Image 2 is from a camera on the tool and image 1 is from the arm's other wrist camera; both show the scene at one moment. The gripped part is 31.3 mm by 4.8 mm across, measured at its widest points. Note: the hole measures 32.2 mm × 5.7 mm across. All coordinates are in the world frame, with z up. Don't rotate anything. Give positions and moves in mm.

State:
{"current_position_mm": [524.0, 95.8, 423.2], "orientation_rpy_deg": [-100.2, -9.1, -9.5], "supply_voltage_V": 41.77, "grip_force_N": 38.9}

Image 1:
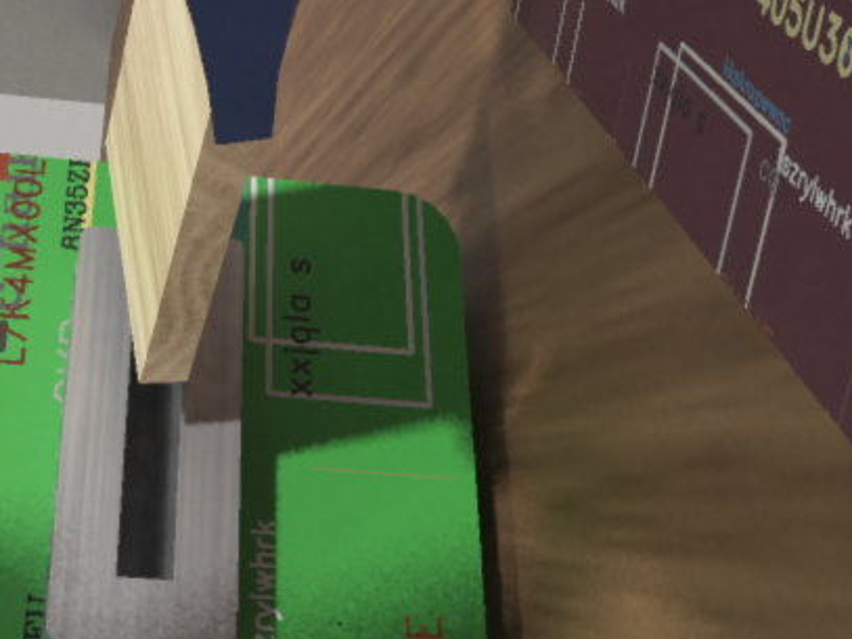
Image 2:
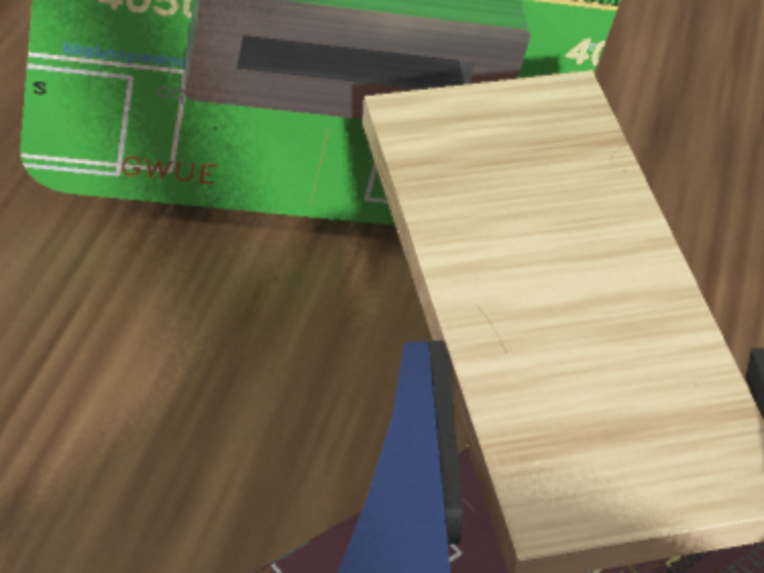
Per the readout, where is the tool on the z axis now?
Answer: 423.2
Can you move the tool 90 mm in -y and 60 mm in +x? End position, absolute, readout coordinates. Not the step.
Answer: [584.0, 5.8, 423.2]
